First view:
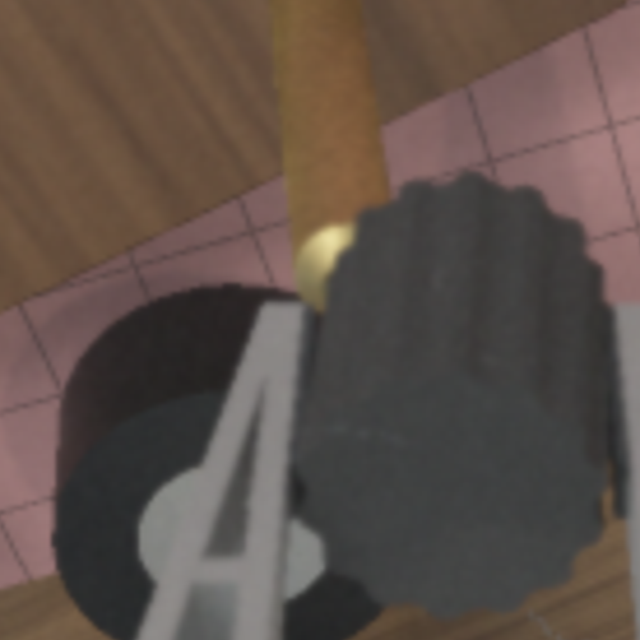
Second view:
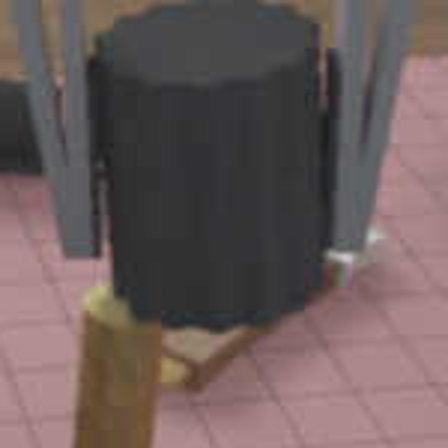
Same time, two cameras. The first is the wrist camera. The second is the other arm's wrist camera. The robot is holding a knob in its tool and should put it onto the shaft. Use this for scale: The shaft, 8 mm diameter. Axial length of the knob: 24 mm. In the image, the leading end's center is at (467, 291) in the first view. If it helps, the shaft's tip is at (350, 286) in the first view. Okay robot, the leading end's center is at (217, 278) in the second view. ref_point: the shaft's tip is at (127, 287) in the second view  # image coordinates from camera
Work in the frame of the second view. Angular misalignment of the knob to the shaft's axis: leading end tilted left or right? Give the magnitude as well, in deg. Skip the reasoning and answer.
Right, 9°
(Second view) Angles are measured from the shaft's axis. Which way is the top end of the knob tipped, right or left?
It's tipped left.
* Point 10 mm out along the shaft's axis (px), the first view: (360, 367)
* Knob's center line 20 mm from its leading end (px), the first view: (453, 461)
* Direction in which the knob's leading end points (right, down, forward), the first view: [0.05, -0.57, 0.82]
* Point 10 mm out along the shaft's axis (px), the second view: (136, 193)
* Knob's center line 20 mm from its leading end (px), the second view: (207, 80)
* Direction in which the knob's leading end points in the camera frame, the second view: [0.12, 0.85, 0.52]
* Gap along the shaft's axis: 1.6 mm
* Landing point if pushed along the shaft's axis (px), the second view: (215, 292)
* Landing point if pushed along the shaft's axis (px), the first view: (465, 278)
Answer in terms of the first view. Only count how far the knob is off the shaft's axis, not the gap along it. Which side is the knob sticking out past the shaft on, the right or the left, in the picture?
right
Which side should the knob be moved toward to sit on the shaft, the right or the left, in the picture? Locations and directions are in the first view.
left
